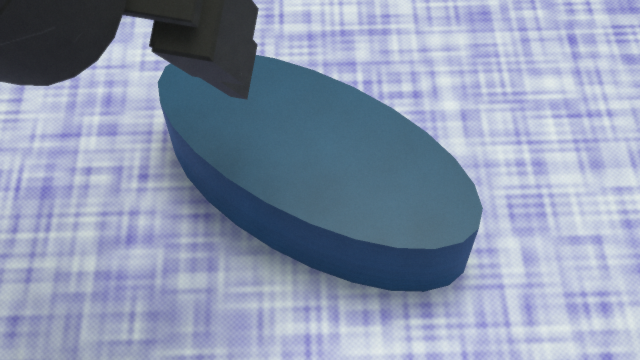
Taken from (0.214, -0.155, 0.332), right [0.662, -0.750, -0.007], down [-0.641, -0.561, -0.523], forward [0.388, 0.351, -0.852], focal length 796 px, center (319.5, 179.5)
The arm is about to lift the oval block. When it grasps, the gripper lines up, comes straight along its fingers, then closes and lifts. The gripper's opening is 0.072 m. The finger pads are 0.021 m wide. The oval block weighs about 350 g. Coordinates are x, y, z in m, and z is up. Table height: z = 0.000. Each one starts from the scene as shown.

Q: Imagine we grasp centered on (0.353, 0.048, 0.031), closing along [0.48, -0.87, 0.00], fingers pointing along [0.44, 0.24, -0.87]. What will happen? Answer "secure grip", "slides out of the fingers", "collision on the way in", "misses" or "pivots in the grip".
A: collision on the way in

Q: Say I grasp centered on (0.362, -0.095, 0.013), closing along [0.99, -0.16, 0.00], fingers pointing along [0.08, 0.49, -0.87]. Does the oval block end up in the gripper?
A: No
